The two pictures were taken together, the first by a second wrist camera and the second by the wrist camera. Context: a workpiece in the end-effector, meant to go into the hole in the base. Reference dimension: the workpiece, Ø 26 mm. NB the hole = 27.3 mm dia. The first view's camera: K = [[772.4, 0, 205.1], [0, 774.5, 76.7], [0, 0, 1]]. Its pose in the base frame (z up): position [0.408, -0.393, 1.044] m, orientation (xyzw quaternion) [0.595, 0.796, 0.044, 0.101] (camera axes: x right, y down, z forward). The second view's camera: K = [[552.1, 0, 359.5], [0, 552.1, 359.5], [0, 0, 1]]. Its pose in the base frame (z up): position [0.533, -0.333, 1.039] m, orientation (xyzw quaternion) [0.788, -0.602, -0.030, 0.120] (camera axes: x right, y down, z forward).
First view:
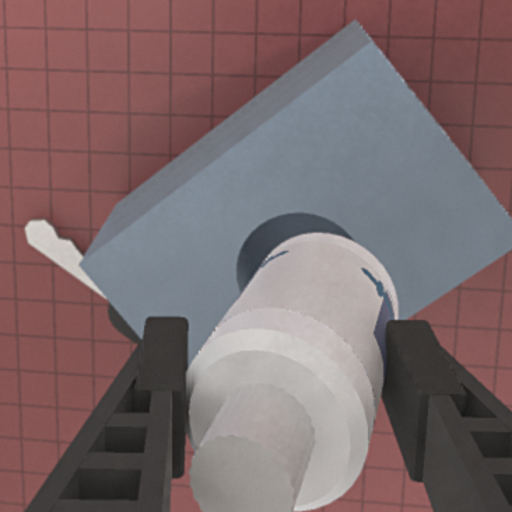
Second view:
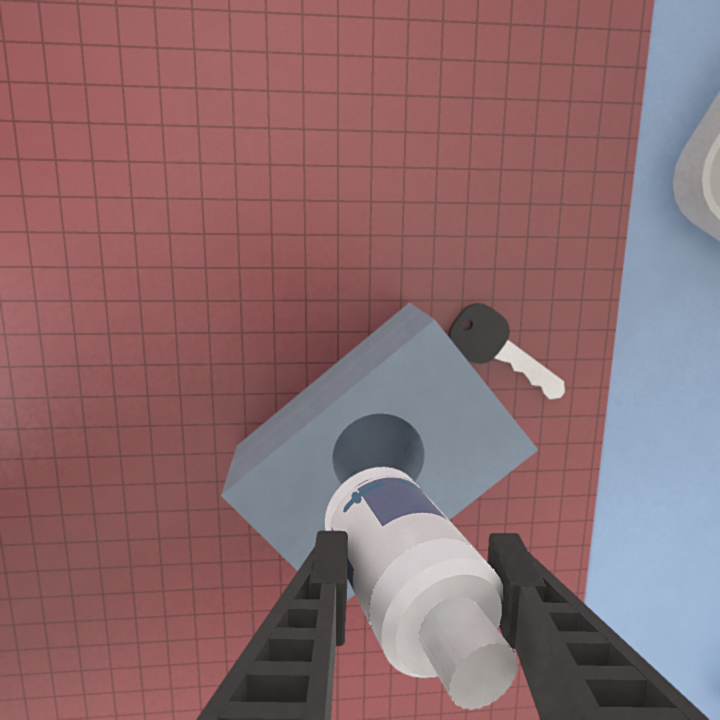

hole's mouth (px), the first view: x=299, y=273
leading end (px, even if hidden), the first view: x=326, y=297
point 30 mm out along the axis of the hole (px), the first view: x=301, y=348
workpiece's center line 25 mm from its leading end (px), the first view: x=296, y=363
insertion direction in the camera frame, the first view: [0.11, -0.19, 0.98]
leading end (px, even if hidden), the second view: x=371, y=510
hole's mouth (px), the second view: x=378, y=457
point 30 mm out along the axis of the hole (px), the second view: x=395, y=507
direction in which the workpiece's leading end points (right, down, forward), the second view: [-0.32, -0.26, 0.91]
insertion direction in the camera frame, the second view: [-0.10, -0.23, 0.97]
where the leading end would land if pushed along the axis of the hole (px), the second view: x=363, y=475
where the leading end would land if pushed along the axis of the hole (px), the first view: x=322, y=250
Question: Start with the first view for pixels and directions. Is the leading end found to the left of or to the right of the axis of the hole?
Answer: right
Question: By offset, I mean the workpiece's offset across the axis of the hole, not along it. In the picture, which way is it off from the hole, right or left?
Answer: right
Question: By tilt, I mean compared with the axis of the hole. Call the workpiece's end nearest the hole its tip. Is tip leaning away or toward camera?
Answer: away
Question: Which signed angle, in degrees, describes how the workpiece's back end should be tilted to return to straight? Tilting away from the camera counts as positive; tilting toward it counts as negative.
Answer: +4°
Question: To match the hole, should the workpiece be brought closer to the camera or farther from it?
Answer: Farther
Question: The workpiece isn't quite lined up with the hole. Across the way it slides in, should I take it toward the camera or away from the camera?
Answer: away
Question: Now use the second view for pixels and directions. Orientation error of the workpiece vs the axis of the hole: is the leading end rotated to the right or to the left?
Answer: left
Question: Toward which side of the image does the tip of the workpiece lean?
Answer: Left
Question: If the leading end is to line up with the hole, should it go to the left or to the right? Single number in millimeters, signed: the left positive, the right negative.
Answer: -5.8
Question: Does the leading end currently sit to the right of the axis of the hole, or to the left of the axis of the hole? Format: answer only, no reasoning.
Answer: left
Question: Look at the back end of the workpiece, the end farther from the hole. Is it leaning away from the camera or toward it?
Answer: Away
